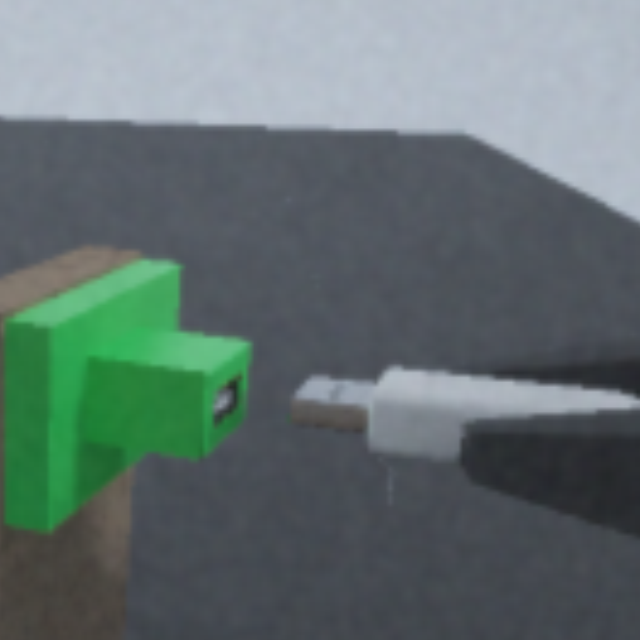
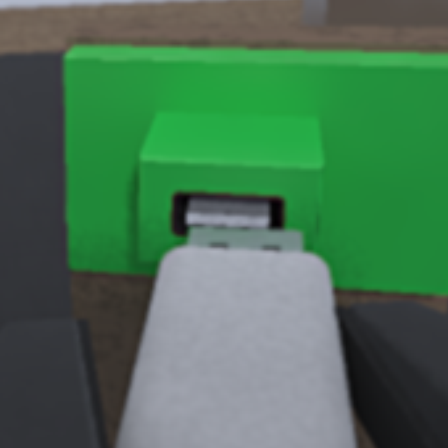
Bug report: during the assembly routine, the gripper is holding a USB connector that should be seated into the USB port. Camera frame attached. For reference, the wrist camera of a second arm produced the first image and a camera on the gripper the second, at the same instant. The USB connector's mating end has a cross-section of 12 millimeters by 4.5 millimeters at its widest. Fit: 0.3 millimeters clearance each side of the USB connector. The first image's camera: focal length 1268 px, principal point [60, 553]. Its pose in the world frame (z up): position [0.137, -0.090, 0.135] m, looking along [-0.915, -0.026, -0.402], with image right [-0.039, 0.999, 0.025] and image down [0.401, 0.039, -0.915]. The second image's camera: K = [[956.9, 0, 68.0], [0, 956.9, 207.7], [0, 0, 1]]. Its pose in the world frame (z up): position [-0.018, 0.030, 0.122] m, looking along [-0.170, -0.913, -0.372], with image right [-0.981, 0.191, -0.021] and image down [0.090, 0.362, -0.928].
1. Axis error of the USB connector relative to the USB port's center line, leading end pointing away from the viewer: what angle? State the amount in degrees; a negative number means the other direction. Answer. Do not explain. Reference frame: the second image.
1
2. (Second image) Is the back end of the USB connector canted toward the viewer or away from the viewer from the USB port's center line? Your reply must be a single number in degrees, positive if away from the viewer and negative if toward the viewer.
-1
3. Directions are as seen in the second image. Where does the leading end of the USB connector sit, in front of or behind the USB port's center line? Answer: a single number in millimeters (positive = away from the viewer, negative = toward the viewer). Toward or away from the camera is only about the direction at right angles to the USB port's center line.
-1.1
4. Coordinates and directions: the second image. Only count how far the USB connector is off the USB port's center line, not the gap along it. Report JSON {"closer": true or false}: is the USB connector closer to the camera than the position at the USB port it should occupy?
{"closer": true}
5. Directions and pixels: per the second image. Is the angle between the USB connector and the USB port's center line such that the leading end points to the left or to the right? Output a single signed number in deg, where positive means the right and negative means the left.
-1
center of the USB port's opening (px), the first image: [227, 399]
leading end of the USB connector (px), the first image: [299, 399]
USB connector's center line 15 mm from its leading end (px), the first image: [397, 411]
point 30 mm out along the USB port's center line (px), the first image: [421, 428]
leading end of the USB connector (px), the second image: [244, 247]
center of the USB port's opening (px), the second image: [227, 216]
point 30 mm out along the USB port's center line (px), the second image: [211, 340]
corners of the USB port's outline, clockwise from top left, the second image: [174, 193], [283, 199], [280, 239], [173, 233]
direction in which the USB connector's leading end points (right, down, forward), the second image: [0.19, -0.35, 0.92]
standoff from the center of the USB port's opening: 10.9 mm
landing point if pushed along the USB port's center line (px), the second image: [247, 210]
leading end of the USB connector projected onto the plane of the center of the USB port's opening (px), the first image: [232, 389]
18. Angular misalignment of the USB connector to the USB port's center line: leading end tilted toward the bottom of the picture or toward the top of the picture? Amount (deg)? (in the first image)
1° down
